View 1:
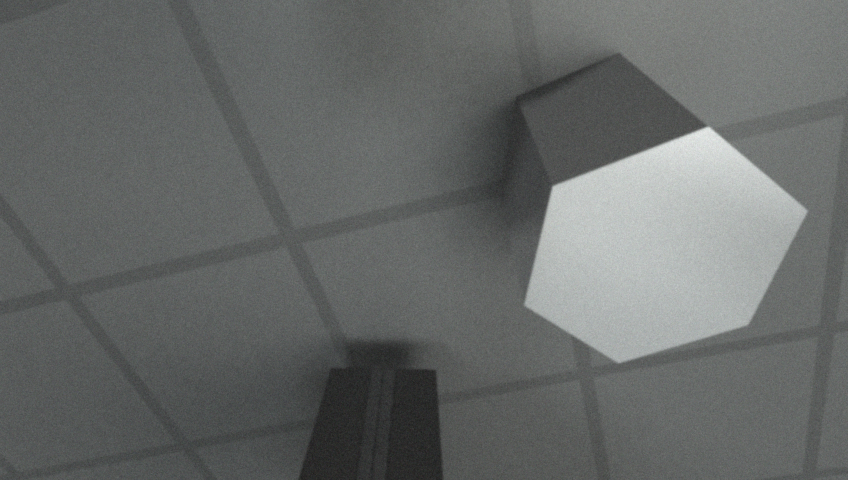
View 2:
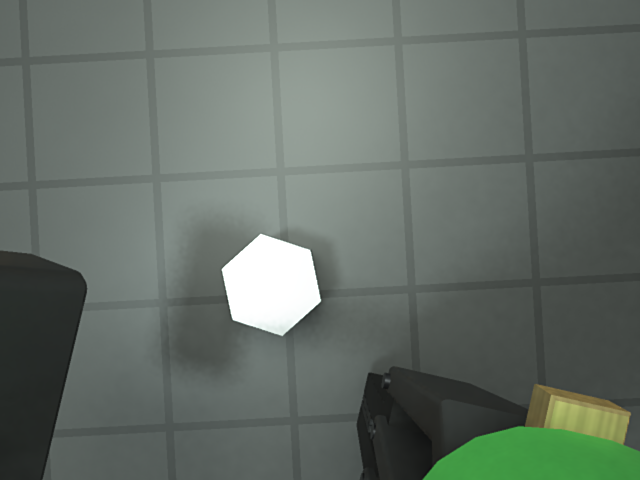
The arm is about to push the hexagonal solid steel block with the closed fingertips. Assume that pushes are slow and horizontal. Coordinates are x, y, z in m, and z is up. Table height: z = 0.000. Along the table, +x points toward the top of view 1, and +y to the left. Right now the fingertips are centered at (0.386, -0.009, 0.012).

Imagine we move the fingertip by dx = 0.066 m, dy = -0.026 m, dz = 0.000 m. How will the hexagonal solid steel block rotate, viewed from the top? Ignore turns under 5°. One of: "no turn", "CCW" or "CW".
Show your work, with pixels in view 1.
The push goes from (385, 404) to (537, 107).
In view 1, it goes mostly up.
The center of mass is at (618, 197). Projected to the push's height, it's at (608, 180).
The push's line passes left of the center of mass.
Pushing up, left of the center of mass, turns it clockwise.
Answer: CW
